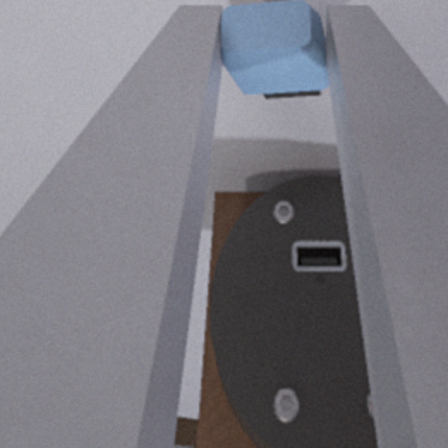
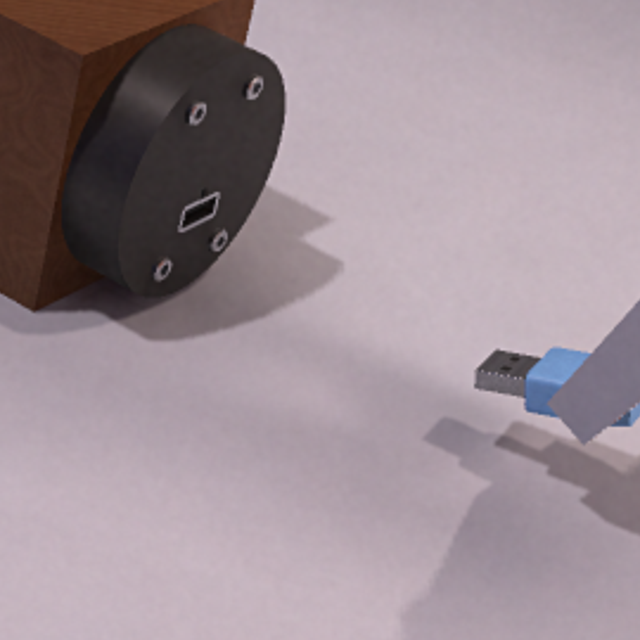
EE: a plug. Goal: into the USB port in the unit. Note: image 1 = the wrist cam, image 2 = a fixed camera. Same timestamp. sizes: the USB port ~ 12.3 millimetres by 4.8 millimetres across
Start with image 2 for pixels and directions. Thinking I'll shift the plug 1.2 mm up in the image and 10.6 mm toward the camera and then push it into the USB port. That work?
No. Swing the plug's rear end 17° down in the image, pivoting on its tip. Then make that move, and guide it straight in.
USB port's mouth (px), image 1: [319, 256]
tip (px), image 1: [293, 86]
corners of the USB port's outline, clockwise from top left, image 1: [296, 245], [340, 245], [342, 266], [296, 266]
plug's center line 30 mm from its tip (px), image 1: [269, 34]
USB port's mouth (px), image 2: [199, 212]
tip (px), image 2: [484, 368]
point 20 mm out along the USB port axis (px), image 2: [270, 249]
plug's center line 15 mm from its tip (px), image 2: [552, 381]
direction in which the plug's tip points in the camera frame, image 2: [-0.83, -0.17, 0.53]
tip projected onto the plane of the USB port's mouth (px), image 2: [214, 226]
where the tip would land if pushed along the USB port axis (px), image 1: [288, 228]
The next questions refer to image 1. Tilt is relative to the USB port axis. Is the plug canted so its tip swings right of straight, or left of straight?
Right
